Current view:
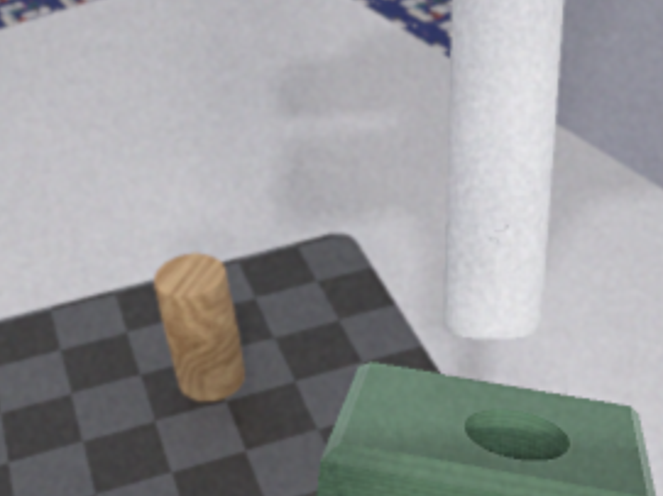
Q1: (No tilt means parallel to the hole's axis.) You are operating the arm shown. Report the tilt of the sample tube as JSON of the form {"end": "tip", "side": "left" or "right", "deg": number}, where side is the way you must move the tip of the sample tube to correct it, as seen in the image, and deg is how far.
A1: {"end": "tip", "side": "left", "deg": 9}
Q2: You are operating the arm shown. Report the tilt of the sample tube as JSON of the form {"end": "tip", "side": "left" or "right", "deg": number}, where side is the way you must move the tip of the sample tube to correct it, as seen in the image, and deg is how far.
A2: {"end": "tip", "side": "left", "deg": 9}
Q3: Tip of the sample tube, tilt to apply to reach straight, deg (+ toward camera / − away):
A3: -10°
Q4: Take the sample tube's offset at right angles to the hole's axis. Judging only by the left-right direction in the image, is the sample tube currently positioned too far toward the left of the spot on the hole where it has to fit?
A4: Yes
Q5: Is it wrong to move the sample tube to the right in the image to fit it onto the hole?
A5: No
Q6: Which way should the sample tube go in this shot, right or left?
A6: It should go right.
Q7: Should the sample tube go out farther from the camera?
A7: No
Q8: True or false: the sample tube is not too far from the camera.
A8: False
